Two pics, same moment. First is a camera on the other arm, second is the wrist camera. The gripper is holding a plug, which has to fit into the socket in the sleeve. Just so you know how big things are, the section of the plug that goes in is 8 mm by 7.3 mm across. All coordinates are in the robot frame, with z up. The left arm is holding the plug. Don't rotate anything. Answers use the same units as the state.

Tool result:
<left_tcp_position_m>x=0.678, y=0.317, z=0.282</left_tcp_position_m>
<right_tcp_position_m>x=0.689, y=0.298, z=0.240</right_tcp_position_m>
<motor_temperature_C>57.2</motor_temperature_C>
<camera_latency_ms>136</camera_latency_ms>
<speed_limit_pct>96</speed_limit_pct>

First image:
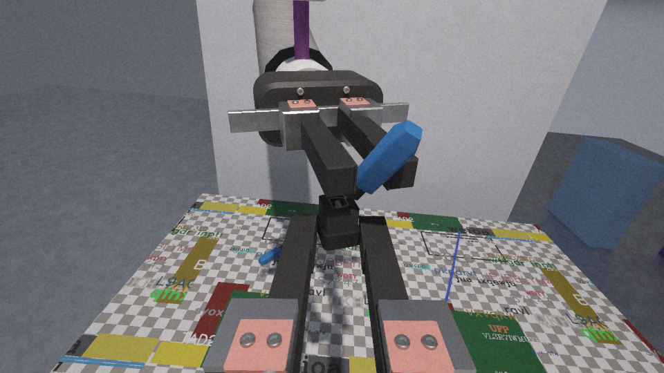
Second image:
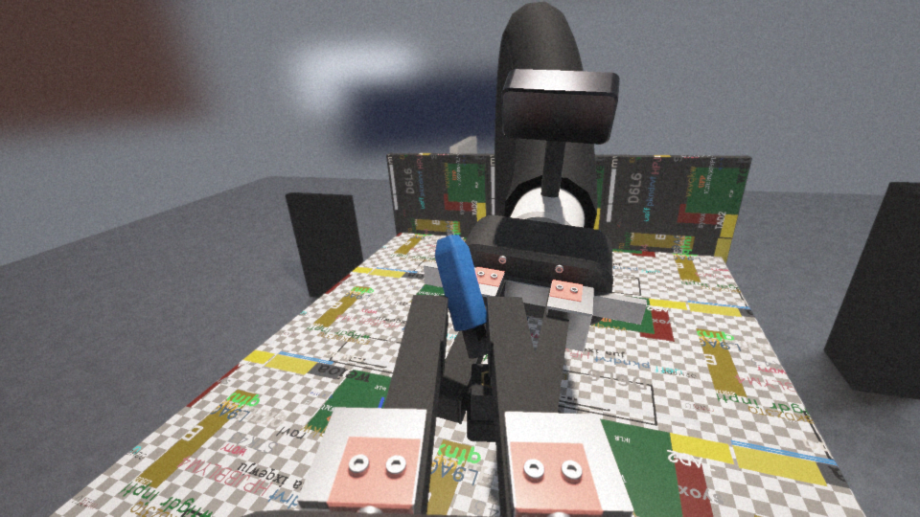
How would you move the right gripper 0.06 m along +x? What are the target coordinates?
x=0.749, y=0.298, z=0.240
